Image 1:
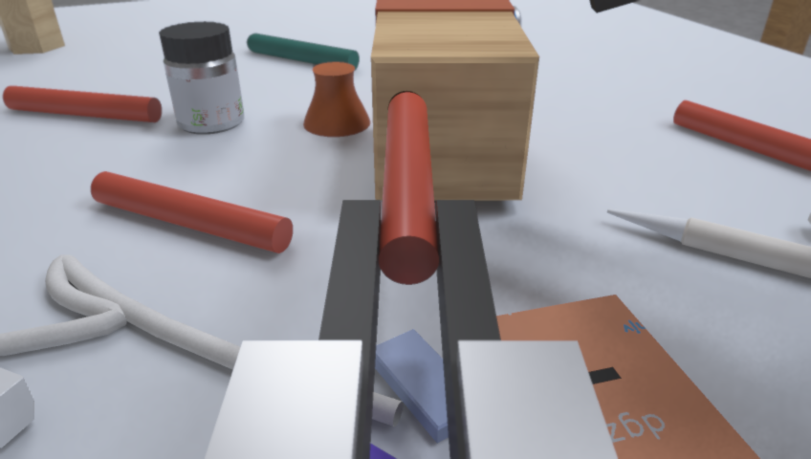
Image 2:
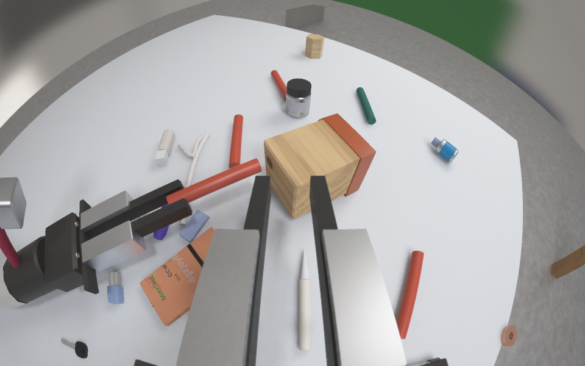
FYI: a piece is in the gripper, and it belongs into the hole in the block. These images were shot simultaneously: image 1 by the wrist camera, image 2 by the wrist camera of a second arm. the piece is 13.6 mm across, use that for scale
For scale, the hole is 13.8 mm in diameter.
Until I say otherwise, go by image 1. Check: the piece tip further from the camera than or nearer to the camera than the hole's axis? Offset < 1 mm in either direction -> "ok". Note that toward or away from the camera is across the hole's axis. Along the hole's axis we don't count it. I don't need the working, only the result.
Nearer
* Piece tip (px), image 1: (407, 111)
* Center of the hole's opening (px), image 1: (406, 108)
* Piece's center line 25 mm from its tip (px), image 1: (407, 141)
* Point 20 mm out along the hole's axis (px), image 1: (406, 130)
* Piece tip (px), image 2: (258, 164)
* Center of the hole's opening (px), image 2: (269, 162)
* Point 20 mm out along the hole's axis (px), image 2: (250, 170)
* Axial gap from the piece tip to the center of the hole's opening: 11 mm
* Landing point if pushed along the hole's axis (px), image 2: (269, 160)
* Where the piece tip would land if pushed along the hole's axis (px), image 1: (407, 99)
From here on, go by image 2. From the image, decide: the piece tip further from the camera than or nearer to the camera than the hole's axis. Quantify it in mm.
3 mm nearer
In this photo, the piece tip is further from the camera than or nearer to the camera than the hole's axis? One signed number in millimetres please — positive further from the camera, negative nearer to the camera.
-3
